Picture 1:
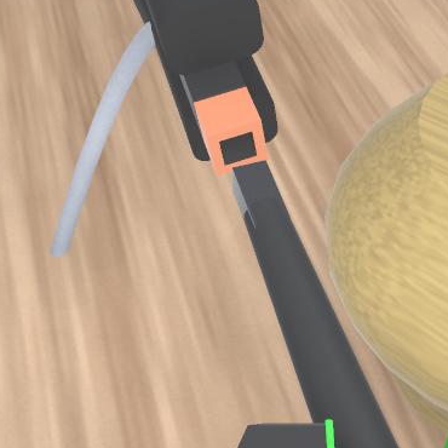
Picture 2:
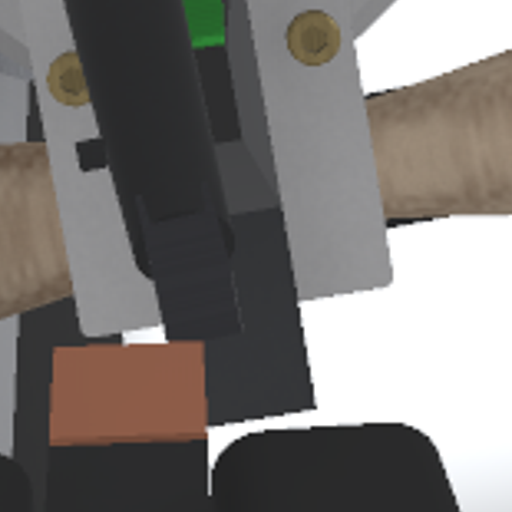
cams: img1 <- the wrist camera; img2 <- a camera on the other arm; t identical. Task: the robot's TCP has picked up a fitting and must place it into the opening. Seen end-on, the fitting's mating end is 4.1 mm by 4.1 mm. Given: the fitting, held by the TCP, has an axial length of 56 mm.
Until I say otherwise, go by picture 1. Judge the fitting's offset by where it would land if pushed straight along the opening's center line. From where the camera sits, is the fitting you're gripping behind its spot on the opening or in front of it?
In front
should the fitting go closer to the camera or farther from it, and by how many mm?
farther from the camera, 4 mm
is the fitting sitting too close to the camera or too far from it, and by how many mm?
too close to the camera, 4 mm
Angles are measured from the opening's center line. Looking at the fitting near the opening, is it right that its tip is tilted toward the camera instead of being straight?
Yes
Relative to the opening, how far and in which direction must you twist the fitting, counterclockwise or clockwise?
Twist it 8.1° counterclockwise.
